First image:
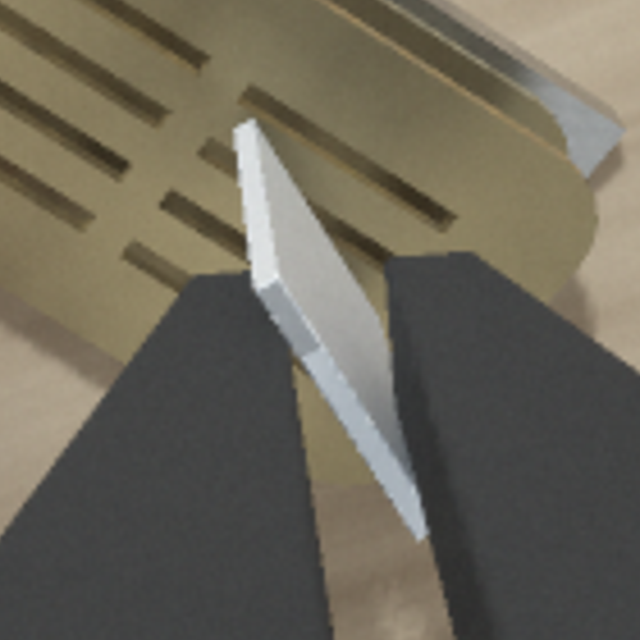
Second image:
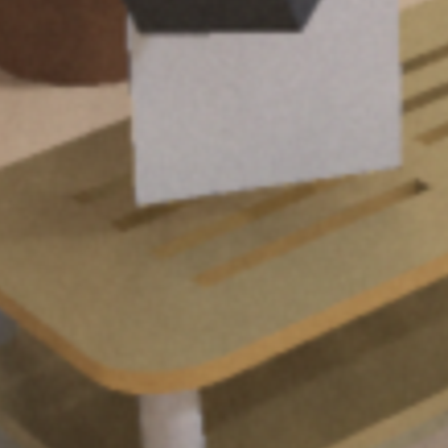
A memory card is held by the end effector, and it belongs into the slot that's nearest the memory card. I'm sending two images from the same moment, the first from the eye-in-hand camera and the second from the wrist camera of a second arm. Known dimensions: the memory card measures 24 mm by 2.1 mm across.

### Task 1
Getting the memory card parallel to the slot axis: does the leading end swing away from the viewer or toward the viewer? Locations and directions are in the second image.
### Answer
toward
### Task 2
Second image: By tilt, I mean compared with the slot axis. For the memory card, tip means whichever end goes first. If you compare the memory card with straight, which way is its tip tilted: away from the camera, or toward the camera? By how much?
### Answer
Away from the camera, 5 degrees
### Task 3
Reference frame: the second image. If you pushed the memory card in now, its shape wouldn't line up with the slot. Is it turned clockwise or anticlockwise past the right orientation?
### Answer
It's turned clockwise past it.
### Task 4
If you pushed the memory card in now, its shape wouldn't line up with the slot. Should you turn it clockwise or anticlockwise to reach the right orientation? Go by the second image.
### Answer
Turn it anticlockwise.
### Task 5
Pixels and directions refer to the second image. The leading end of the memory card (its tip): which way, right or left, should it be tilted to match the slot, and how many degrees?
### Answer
Right, 3°
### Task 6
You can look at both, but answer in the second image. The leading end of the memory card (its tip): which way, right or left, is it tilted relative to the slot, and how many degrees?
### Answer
Left, 3°
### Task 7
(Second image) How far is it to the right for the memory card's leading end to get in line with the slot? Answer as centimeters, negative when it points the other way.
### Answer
0.00
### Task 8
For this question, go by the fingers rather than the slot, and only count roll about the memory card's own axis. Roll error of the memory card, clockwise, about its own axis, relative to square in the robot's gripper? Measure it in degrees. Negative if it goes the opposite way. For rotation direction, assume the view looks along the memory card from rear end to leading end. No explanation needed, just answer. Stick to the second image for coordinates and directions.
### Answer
-25
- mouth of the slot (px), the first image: (306, 211)
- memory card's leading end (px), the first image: (307, 224)
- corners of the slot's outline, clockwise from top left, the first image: (210, 135), (415, 267), (400, 285), (195, 155)
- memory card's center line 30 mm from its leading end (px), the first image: (345, 396)
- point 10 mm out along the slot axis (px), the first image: (310, 266)
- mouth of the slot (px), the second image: (271, 205)
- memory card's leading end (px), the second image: (269, 181)
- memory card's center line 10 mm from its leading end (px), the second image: (266, 83)
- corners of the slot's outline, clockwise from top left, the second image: (147, 250), (374, 153), (389, 162), (162, 260)
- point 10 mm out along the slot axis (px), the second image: (262, 104)
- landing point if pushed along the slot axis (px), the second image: (271, 205)
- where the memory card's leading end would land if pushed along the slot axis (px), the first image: (306, 211)
